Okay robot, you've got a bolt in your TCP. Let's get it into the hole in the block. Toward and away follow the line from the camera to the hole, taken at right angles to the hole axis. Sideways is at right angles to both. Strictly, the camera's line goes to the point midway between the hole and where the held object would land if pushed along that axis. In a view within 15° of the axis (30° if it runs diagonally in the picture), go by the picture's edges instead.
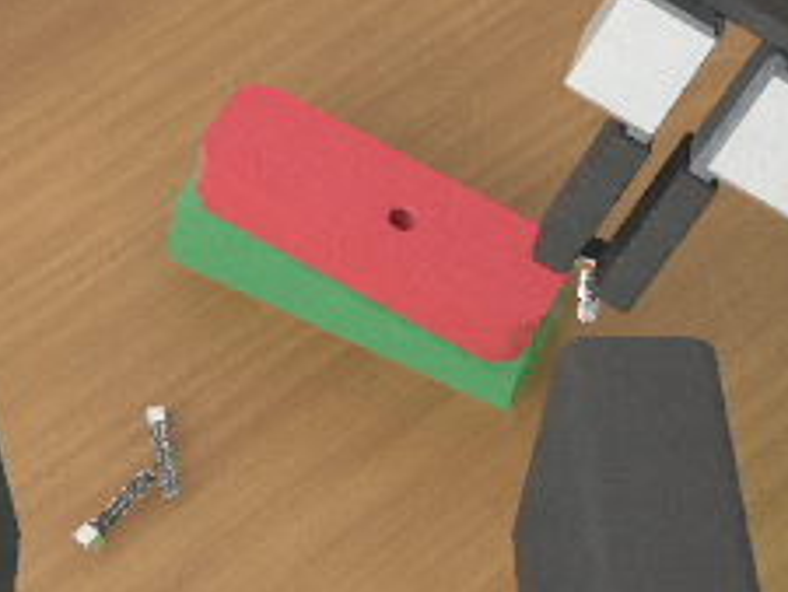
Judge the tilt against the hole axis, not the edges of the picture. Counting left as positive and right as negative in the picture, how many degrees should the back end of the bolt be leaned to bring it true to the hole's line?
-15°

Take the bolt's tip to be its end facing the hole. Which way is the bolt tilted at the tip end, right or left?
Right

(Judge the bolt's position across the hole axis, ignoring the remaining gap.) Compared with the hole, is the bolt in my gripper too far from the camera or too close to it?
It's too close to the camera.

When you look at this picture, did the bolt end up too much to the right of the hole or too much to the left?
right
